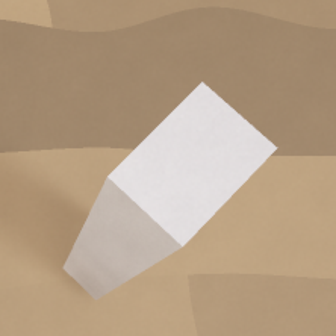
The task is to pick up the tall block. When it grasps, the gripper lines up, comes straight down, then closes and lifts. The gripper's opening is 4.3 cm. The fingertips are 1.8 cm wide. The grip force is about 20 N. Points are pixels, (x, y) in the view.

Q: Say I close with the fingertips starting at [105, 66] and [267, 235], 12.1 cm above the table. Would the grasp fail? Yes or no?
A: No
